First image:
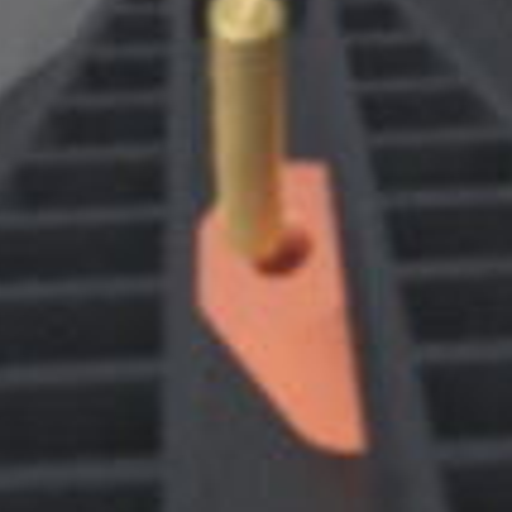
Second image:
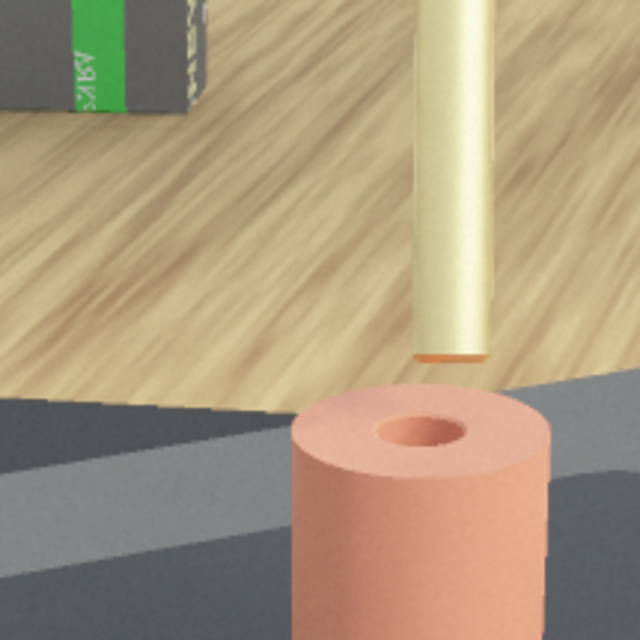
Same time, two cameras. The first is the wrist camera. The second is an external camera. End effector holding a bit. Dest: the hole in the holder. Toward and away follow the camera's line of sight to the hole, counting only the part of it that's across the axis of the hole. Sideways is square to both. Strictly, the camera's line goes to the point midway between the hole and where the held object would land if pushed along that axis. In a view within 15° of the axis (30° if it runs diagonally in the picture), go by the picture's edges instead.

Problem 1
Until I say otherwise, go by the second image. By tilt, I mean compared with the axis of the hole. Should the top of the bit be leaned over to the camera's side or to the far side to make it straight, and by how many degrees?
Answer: To the camera's side, 21 degrees.

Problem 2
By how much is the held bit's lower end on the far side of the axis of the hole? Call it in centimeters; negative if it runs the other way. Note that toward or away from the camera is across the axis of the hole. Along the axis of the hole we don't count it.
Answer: -0.1
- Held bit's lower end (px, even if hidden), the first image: (253, 238)
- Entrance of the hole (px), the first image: (281, 247)
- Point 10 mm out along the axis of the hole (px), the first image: (243, 193)
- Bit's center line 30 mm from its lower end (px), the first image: (246, 40)
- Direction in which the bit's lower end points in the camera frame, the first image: [0.01, 0.69, 0.73]
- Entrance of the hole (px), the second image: (419, 429)
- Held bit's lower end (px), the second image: (451, 363)
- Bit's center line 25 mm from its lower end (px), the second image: (454, 33)
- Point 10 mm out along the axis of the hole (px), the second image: (422, 307)
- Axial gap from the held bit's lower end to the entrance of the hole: 0.6 cm
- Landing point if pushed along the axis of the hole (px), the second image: (449, 433)
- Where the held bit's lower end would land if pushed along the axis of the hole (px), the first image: (275, 268)
